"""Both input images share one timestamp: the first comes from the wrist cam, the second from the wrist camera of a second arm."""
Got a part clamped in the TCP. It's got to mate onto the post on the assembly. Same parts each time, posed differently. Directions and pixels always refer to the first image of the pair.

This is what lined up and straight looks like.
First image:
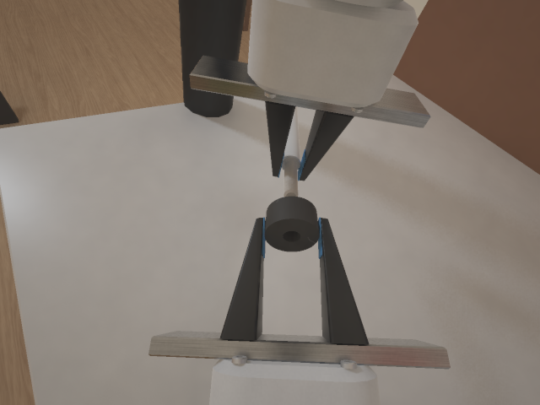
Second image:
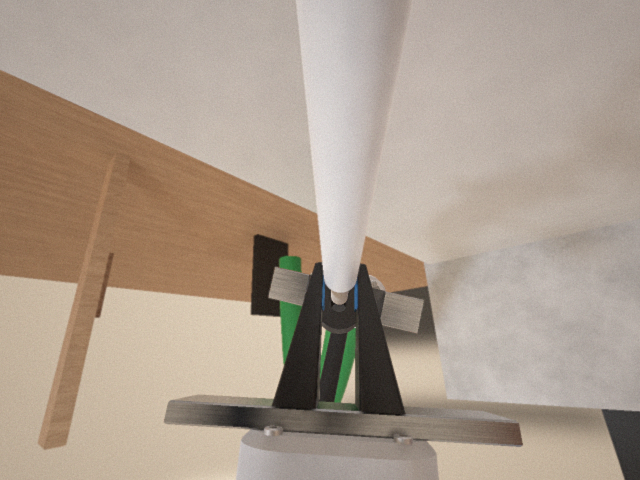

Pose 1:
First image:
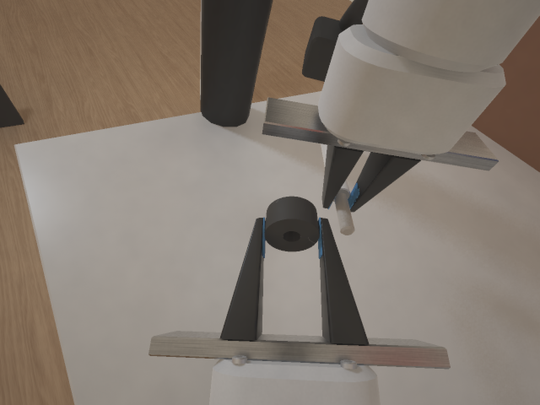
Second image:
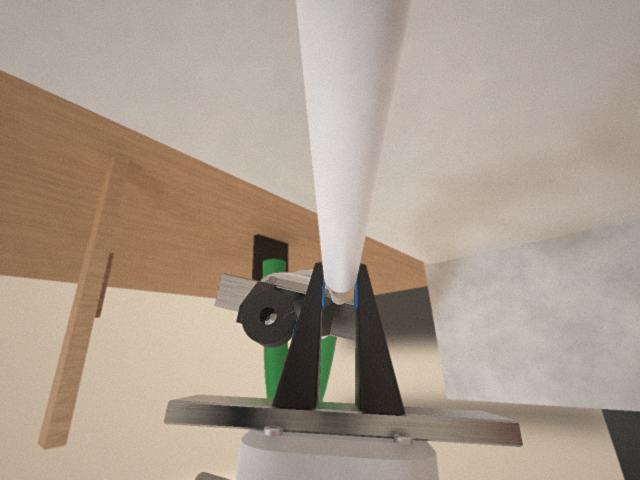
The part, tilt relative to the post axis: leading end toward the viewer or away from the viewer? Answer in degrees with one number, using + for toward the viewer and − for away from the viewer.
0
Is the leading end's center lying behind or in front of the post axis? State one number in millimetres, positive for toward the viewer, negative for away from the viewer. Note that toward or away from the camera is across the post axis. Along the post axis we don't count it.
19.3
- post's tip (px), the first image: [347, 232]
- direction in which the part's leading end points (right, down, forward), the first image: [0.05, -0.71, 0.70]

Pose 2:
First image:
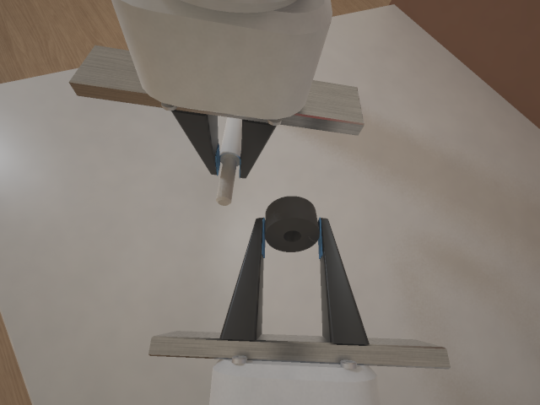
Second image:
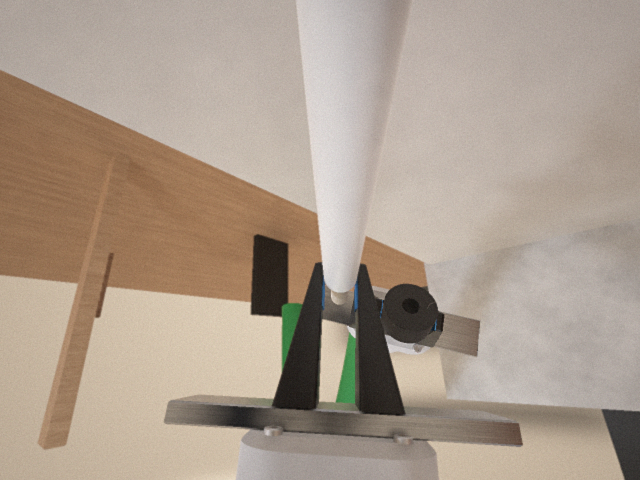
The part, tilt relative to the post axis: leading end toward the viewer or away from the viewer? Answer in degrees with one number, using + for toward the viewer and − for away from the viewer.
-14
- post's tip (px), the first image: [223, 202]
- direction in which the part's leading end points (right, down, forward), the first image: [0.00, -0.69, 0.72]

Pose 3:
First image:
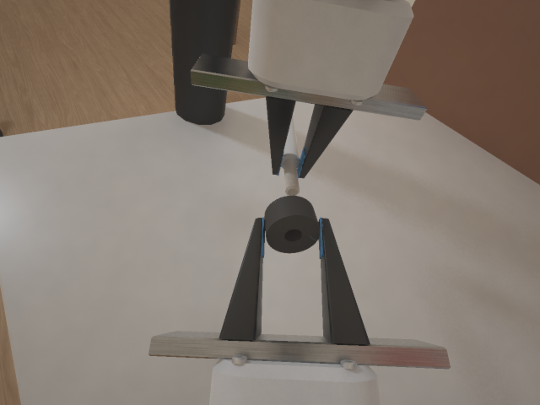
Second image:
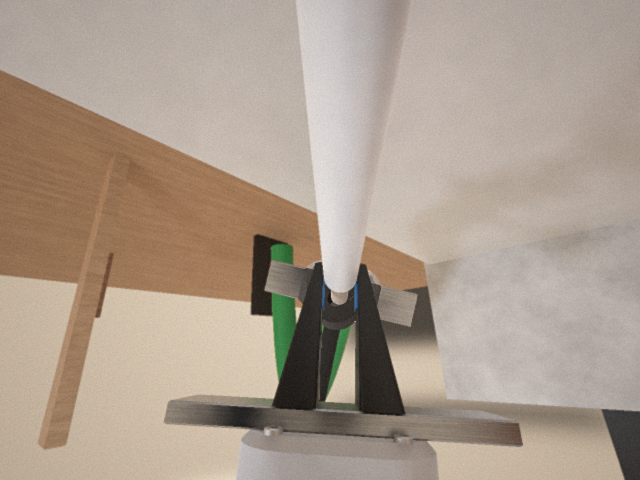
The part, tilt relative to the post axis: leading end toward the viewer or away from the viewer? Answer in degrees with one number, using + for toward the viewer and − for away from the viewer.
-3
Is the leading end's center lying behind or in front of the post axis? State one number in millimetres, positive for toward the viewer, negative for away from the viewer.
-2.2
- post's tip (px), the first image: [292, 192]
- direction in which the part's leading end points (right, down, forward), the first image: [-0.08, -0.63, 0.77]
